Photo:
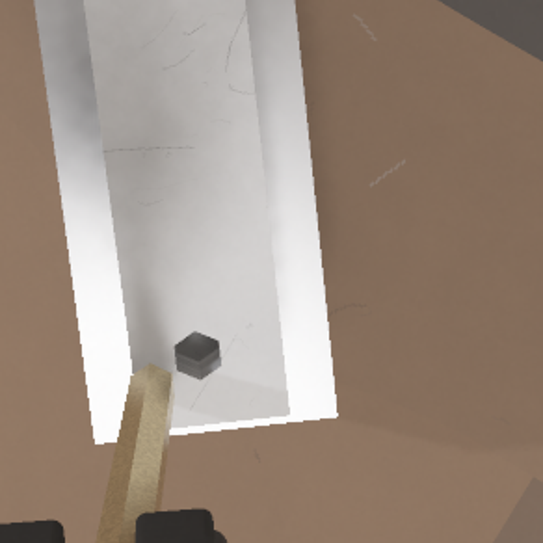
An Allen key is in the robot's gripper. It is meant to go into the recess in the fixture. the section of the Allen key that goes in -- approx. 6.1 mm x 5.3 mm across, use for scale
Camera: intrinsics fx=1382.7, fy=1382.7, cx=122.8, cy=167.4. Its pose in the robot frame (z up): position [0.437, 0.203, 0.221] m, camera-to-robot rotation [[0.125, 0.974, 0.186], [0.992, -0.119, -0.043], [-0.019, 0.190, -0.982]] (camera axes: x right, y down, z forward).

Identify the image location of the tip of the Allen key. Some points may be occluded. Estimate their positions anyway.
(152, 385)

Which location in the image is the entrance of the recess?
(197, 355)

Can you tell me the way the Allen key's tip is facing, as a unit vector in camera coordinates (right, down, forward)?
[0.08, -0.23, 0.97]

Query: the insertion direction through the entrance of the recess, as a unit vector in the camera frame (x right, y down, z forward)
[0.02, -0.19, 0.98]

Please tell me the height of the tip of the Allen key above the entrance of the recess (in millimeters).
2.1 mm

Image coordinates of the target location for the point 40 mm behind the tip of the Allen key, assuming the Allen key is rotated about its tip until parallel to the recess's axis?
(153, 525)

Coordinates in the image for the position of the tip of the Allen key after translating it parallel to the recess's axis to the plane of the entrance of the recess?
(152, 379)

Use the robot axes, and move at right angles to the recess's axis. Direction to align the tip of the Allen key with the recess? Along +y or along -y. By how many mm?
+y, 6.1 mm

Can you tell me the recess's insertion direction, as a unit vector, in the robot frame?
[0.00, 0.00, -1.00]

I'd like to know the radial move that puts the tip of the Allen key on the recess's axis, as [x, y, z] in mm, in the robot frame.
[-2.4, 6.1, 0.0]

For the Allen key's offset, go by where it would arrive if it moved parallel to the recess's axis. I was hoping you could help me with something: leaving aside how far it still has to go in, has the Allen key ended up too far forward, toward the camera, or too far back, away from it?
back

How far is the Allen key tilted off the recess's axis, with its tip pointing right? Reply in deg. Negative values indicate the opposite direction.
+4

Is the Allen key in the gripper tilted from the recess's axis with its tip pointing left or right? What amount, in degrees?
right, 4 degrees

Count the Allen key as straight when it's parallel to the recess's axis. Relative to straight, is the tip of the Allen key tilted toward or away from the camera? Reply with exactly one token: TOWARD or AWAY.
TOWARD

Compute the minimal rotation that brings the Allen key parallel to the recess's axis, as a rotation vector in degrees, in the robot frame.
[-4, -2, 0]
